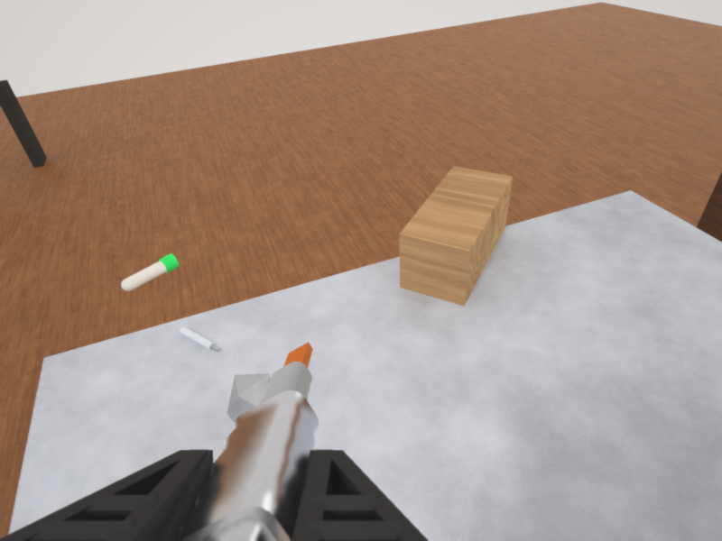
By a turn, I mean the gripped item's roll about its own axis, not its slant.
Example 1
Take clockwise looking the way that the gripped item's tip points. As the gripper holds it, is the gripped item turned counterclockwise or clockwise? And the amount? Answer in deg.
counterclockwise, 30°
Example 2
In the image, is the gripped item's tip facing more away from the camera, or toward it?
away
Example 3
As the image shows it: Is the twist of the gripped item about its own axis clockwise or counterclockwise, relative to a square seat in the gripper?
counterclockwise
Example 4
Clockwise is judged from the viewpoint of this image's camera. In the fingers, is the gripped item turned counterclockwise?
yes
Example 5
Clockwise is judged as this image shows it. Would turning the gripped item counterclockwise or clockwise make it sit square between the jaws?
clockwise
